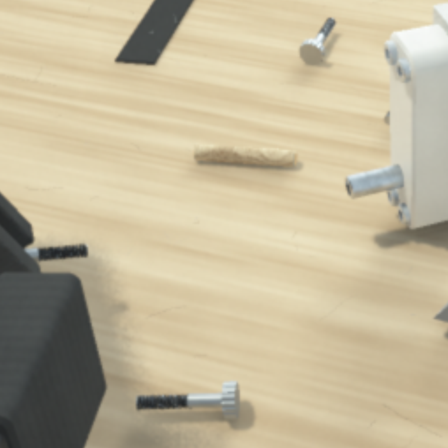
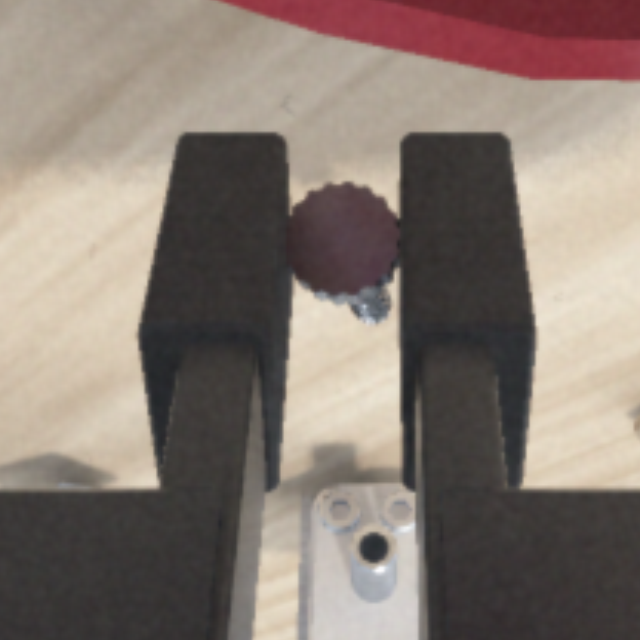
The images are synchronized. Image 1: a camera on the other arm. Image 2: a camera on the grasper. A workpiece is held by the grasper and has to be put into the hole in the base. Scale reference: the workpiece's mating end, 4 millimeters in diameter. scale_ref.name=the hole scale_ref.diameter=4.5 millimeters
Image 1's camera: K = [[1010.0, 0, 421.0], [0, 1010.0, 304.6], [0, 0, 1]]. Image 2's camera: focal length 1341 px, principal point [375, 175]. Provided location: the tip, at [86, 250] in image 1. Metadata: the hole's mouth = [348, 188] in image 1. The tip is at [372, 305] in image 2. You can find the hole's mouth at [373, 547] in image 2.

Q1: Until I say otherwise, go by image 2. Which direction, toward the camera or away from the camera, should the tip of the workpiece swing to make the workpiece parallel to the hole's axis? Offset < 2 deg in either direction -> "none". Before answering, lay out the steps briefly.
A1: If it were straight, the workpiece would be seen about 27° from end-on
It's seen about 13° from end-on
Its back end leans 27 - 13 = 14° toward the camera, so its tip points away from the camera
Final answer: toward
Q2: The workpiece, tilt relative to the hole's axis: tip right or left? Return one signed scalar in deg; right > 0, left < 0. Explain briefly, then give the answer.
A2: Tip at [372, 305]
20 mm back along its center line: [348, 255]
If it were straight, that would be at [371, 197]
The difference has a component of 22.8 px left
At about 11.87 px/mm, that's 22.8 / 11.87 = 1.9 mm
Its back end leans asin(1.9 / 20) = 5° that way, so its tip points right
Final answer: 5
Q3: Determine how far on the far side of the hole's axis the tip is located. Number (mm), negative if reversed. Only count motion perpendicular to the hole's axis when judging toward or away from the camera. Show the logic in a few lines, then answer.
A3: Image 2: tip at [372, 305], hole at [373, 547]
Image 1: tip at [86, 250], hole at [348, 188]
Let g be the gap along the axis, d the offset away from image 2's camera, and s the offset to the right in image 2
s ≈ -0.1 mm
In image 2 it looks 22.8 mm out along the axis: 0.29 g + 0.96 d = 22.8
In image 1 it looks 74.6 mm out along the axis: 0.97 g + 0.15 d + 0.18 s = 74.6
Solving: g = 76.8 mm, d = 0.5 mm
Final answer: 0.5
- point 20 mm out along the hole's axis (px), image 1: [283, 203]
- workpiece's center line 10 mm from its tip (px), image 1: [49, 253]
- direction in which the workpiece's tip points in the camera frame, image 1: [0.85, -0.12, 0.51]
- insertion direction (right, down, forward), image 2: [0.00, 0.54, 0.84]
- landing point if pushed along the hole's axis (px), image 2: [373, 546]
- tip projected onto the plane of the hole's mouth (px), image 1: [348, 188]
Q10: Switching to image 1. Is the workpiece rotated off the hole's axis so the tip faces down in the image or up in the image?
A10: down
